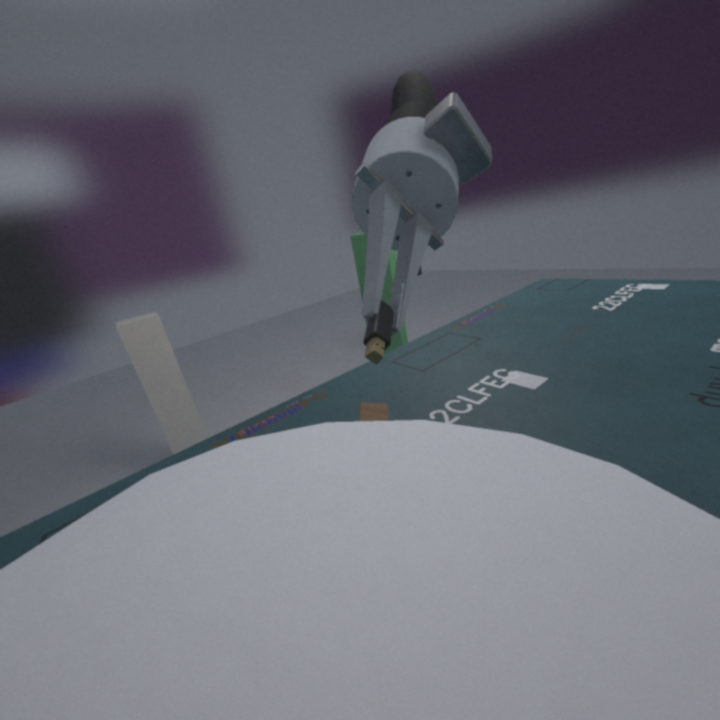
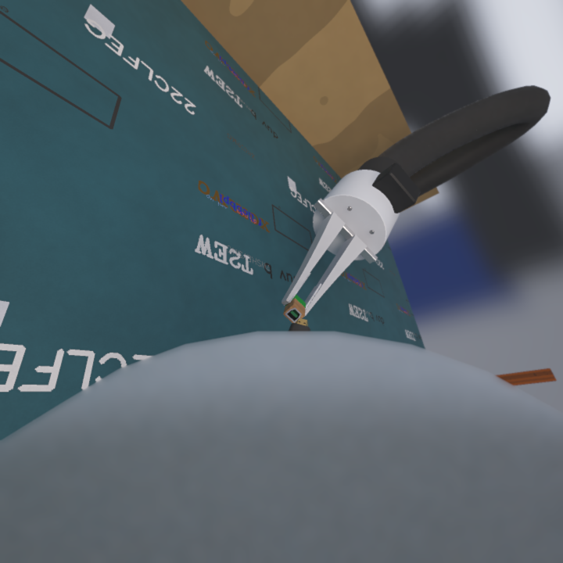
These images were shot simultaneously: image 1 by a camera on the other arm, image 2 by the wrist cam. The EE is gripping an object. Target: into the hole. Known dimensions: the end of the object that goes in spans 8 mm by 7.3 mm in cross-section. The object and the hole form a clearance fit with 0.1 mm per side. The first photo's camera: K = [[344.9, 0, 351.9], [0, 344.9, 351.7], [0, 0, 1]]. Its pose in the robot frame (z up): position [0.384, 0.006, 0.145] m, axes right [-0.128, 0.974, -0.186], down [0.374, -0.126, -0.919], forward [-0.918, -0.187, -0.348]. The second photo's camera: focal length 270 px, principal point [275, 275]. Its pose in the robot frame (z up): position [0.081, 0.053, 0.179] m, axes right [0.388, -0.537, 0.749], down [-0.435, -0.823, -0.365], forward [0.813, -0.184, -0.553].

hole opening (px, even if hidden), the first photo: [373, 411]
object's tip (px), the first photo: [374, 357]
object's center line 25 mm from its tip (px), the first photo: [378, 330]
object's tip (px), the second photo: [302, 323]
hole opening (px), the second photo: [294, 314]
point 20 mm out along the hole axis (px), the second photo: [291, 327]
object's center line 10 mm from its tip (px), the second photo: [299, 330]
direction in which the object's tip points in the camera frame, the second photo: [0.23, -0.27, 0.94]
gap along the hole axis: 2.74 cm
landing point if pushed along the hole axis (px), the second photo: [303, 306]
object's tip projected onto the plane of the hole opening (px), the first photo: [373, 396]

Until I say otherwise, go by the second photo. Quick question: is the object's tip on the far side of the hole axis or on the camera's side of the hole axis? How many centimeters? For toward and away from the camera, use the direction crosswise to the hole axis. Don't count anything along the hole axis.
0.78 cm to the camera's side

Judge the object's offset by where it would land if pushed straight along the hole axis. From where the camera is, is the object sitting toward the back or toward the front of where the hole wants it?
front

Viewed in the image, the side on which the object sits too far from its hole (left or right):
Right

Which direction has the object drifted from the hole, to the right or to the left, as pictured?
It has drifted to the right.

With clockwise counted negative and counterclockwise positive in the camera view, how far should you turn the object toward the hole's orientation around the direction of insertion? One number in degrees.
-34°

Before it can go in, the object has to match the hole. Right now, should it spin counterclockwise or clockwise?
clockwise

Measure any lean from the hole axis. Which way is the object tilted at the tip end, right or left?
Right

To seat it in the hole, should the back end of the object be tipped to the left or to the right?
right
